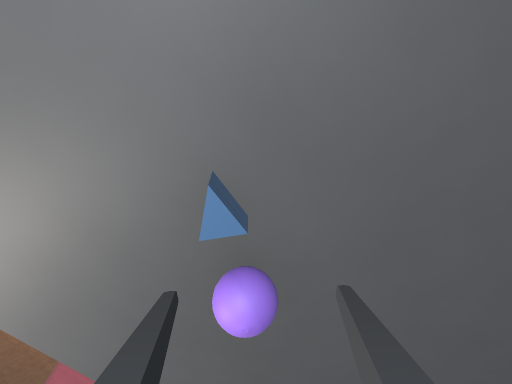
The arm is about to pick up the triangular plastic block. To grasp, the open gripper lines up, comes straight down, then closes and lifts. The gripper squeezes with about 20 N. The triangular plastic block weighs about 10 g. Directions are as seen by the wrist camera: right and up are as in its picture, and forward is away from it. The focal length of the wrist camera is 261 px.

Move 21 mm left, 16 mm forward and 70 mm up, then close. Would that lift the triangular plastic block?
No.

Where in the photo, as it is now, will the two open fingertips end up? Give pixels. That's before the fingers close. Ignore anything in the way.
(147, 157) and (289, 153)

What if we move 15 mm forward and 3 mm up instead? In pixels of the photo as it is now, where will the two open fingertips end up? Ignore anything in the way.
(185, 279) and (328, 275)

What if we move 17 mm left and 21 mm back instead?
(120, 315) and (310, 308)
